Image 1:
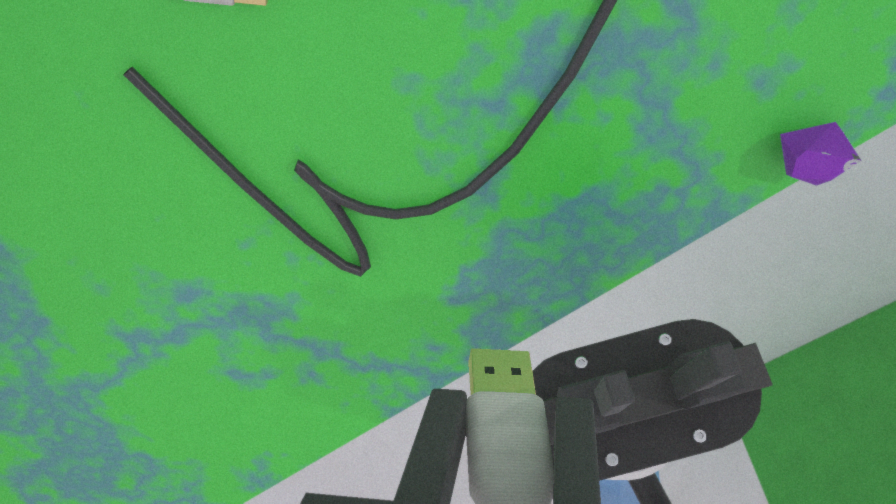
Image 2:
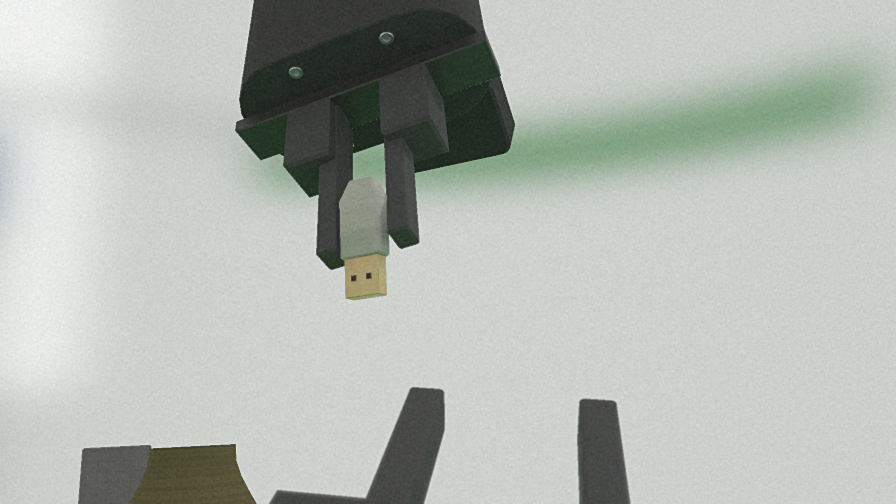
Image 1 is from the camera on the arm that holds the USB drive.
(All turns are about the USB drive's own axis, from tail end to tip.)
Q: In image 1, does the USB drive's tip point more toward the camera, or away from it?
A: away

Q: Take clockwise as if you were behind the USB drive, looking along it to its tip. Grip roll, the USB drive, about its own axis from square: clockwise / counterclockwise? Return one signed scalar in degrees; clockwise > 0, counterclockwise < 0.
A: 10
